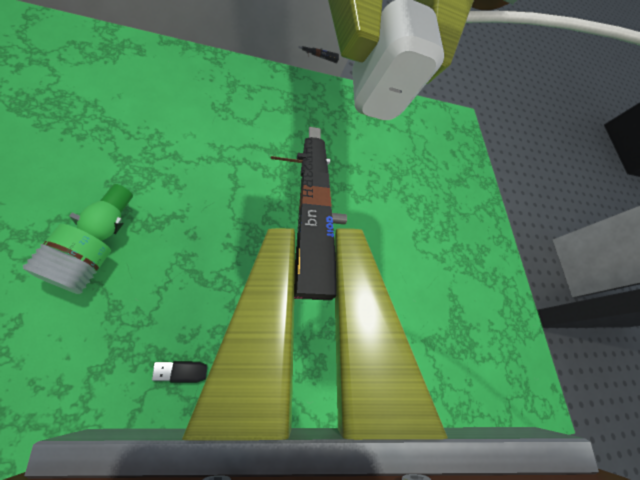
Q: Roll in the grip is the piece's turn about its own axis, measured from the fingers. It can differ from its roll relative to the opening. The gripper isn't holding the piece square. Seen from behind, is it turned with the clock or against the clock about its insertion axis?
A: It's turned with the clock.

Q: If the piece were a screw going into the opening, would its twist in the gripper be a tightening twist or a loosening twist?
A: It would be a tightening twist of 12 degrees.

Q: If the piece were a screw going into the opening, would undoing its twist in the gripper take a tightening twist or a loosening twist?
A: It would take a loosening twist of 12 degrees.

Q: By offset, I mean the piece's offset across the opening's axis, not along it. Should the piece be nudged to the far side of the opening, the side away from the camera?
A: No

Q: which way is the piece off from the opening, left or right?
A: left

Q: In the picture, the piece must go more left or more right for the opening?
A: More right

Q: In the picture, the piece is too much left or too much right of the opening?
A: Too much left
